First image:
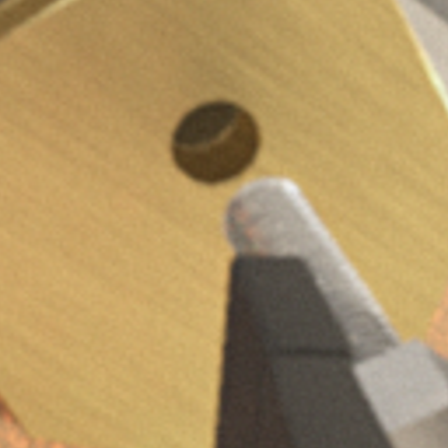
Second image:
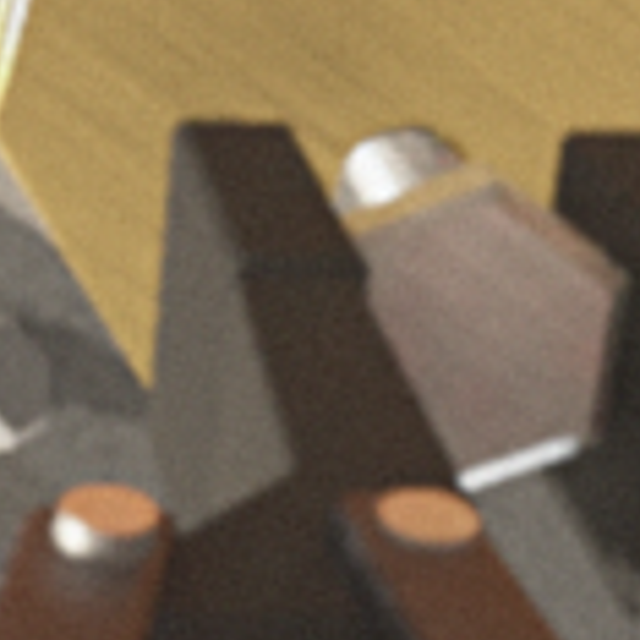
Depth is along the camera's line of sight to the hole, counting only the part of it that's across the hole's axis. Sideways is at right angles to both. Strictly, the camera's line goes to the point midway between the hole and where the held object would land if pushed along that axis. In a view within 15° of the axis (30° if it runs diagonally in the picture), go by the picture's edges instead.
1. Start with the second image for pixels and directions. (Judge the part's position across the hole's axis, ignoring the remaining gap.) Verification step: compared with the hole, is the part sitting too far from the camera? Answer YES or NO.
NO
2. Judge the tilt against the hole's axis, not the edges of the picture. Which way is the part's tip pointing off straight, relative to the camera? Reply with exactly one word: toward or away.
away
